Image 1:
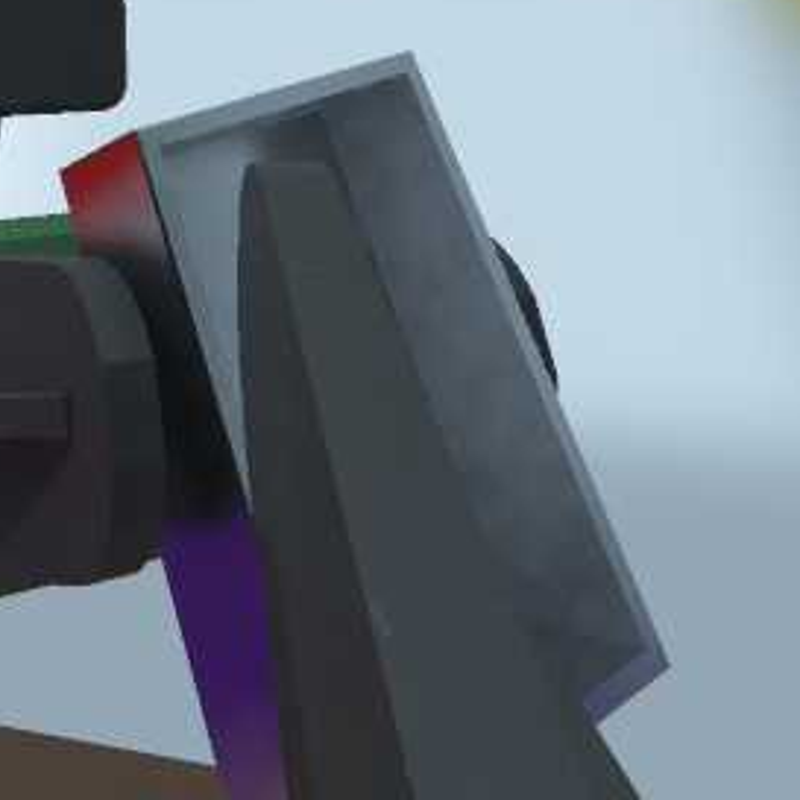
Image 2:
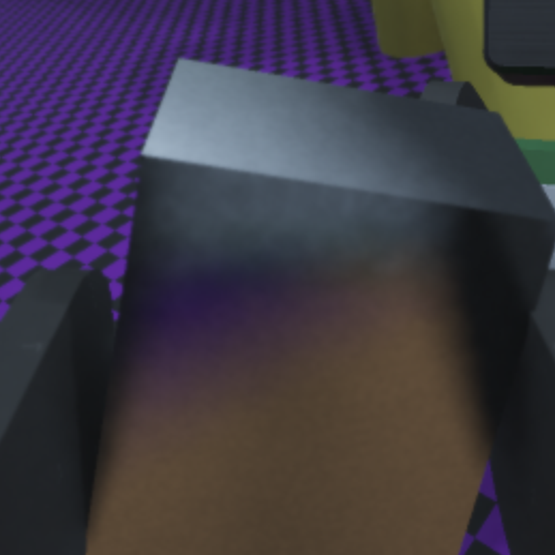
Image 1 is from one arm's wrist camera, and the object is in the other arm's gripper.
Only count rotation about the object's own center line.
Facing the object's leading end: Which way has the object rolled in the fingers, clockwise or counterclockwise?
Counterclockwise
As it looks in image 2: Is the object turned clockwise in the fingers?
Yes
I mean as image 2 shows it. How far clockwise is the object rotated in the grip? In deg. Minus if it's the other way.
10
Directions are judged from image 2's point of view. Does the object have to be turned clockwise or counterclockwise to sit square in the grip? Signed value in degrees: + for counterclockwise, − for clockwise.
10
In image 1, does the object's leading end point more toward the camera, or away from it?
Toward
